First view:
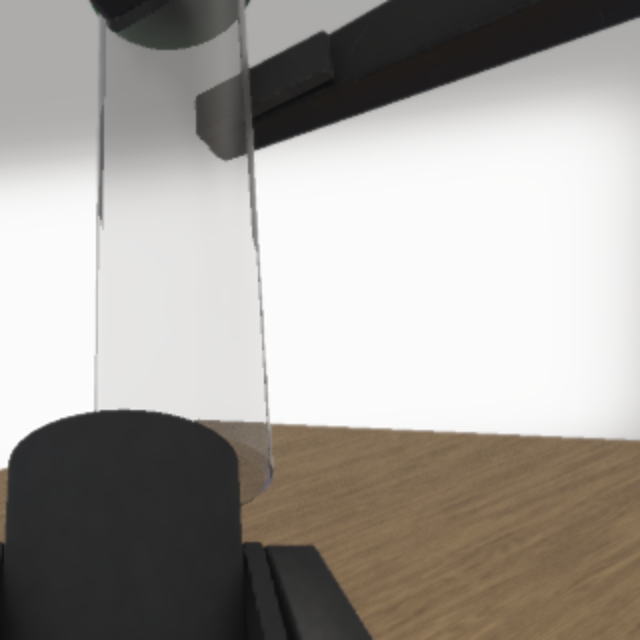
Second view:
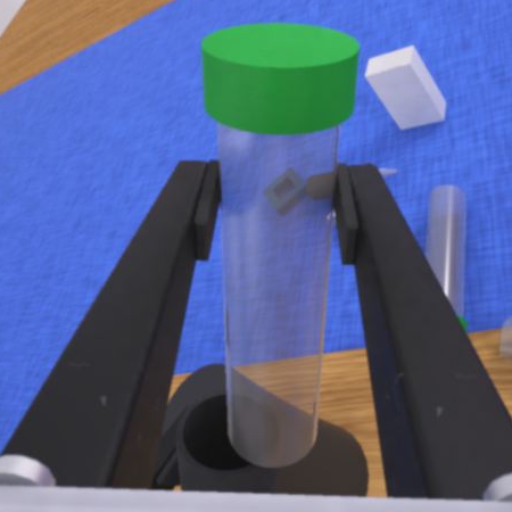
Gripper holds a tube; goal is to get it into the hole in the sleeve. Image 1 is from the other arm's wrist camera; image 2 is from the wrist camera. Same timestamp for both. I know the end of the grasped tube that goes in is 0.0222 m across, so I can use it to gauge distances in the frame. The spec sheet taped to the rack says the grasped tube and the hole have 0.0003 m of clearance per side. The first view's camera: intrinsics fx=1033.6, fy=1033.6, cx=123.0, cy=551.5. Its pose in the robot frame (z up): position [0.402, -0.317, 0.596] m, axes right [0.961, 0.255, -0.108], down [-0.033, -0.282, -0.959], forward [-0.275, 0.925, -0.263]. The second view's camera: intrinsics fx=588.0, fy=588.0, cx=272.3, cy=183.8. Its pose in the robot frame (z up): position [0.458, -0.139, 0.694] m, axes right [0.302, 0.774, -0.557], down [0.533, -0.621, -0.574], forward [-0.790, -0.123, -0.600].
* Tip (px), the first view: (182, 485)
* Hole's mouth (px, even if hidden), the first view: (123, 466)
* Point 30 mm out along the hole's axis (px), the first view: (123, 254)
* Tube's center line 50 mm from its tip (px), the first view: (175, 167)
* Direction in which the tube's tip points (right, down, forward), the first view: [0.00, 0.92, -0.38]
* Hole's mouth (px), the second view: (228, 429)
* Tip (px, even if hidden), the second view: (272, 430)
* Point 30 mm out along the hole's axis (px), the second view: (225, 342)
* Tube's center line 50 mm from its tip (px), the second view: (275, 271)
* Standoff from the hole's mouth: 1.8 mm
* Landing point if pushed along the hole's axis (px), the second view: (272, 435)
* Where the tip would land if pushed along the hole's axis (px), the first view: (183, 498)
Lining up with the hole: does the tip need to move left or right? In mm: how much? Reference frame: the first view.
Left, 7.0 mm
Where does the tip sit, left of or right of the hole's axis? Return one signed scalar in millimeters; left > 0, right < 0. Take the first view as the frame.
-7.0
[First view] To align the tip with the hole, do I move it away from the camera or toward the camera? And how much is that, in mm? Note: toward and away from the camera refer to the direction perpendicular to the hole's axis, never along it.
Toward, 8.9 mm
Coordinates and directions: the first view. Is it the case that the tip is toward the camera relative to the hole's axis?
No
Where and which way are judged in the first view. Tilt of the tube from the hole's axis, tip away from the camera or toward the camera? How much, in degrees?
0°
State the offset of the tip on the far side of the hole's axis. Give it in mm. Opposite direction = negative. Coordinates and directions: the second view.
-1.8
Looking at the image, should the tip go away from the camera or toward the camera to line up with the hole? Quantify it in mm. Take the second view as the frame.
Away, 1.8 mm
